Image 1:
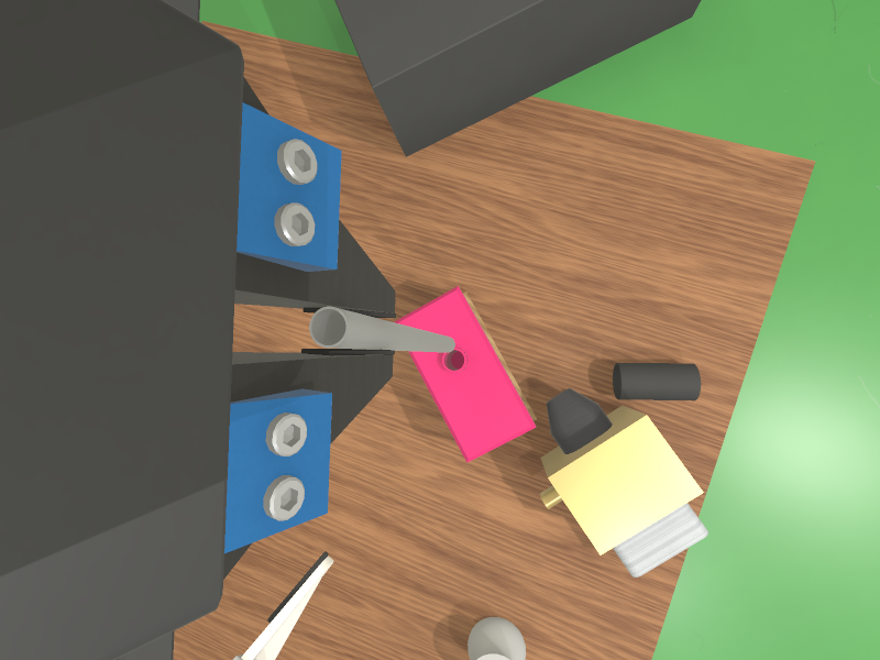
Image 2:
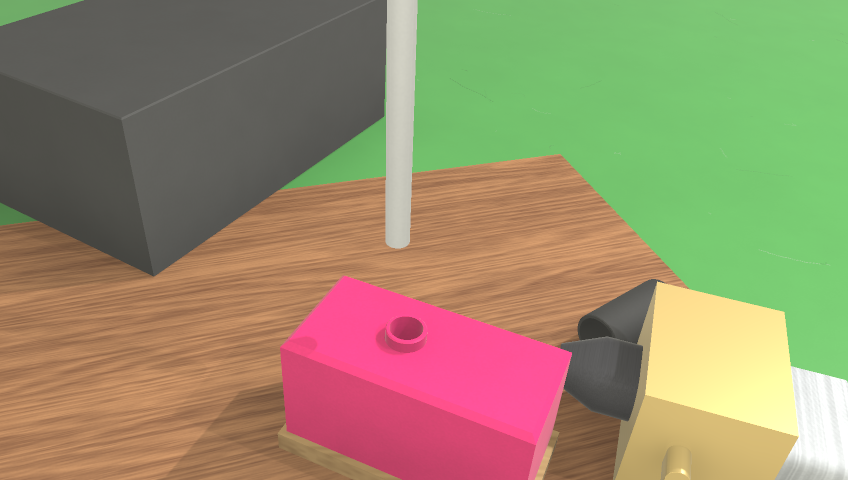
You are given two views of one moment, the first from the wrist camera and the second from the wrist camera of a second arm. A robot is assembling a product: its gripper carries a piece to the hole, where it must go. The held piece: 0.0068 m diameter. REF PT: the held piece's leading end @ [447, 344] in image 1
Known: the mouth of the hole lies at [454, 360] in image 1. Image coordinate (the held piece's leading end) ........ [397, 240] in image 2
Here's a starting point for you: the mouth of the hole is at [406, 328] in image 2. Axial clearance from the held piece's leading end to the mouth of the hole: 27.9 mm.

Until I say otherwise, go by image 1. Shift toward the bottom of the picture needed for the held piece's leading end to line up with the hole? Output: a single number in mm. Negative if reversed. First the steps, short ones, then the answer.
Tip at [447, 344], hole at [454, 360]
Gap along the axis ≈ 27.9 mm
Pushed straight in, it lands at [454, 346]
Its miss has a component of 13.6 px toward the top of the picture
Scale that way ≈ 2.07 px/mm
Offset = 13.6 / 2.07 = 6.6 mm
Final answer: 6.6

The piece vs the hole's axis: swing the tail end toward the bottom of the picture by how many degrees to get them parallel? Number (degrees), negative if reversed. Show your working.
Tip at [447, 344]
50 mm back along its center line: [421, 340]
If it were straight, that would be at [427, 339]
The difference has a component of 1.6 px toward the bottom of the picture
At about 3.17 px/mm, that's 1.6 / 3.17 = 0.5 mm
Its tail end leans asin(0.5 / 50) = 1° that way, so its tip points toward the top of the picture
Final answer: -1

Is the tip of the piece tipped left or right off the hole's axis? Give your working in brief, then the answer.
Tip at [447, 344]
50 mm back along its center line: [421, 340]
If it were straight, that would be at [427, 339]
The difference has a component of 5.4 px left
At about 3.12 px/mm, that's 5.4 / 3.12 = 1.7 mm
Its tail end leans asin(1.7 / 50) = 2° that way, so its tip points right
Final answer: right
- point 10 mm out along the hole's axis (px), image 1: [451, 360]
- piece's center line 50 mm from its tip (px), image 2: [400, 74]
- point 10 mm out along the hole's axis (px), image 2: [408, 302]
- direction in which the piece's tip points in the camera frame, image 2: [-0.04, 0.79, 0.62]
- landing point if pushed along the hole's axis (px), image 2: [394, 315]

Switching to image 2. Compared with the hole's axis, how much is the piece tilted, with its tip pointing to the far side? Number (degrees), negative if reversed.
2
